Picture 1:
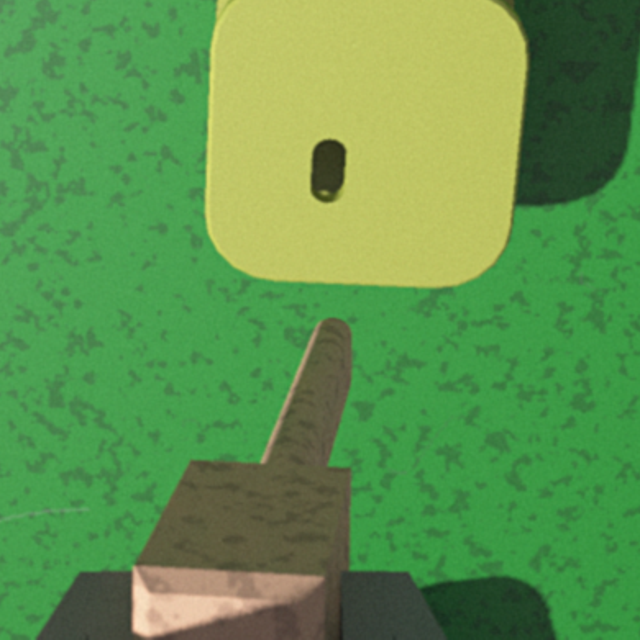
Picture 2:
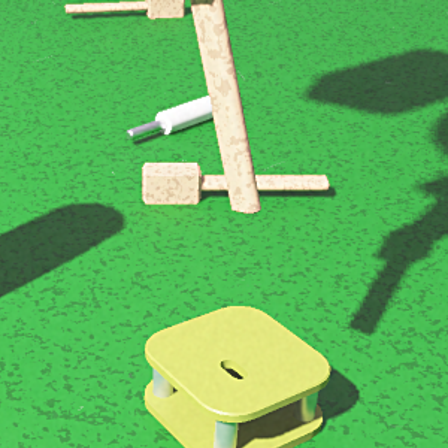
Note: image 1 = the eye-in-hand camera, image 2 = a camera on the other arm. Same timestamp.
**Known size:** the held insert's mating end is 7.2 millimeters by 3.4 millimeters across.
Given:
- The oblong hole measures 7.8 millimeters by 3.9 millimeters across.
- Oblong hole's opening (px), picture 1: [328, 171]
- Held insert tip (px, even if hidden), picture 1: [333, 356]
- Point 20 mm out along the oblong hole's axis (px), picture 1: [331, 255]
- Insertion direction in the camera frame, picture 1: [0.00, -0.33, 0.94]
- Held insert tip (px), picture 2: [246, 210]
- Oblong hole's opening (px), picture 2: [233, 369]
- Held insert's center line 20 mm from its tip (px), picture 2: [227, 111]
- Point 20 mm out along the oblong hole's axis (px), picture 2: [240, 293]
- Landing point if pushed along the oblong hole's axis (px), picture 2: [232, 369]
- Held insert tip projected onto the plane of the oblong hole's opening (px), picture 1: [326, 170]
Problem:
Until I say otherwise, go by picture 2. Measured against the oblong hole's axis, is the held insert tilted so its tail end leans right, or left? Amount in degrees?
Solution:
Left, 15.0°
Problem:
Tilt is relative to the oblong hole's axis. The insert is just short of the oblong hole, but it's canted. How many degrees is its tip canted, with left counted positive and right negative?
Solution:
-15.0°
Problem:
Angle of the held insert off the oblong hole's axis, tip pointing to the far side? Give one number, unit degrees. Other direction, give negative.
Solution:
-6.9
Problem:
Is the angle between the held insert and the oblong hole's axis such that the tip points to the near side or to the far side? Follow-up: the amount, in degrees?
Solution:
Near side, 6.9°
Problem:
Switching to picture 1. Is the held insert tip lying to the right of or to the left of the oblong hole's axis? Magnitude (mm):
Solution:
0 mm
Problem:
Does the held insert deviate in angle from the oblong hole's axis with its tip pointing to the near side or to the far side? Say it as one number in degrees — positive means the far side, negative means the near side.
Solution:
+15.5
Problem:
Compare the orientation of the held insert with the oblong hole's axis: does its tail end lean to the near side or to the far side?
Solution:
Near side
